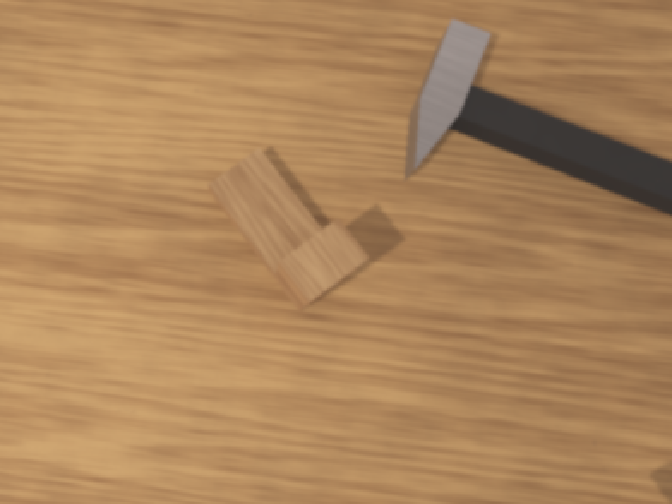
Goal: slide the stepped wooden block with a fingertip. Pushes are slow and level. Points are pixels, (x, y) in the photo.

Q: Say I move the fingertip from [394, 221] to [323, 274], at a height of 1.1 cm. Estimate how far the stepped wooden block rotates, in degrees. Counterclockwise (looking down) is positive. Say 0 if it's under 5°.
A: -38
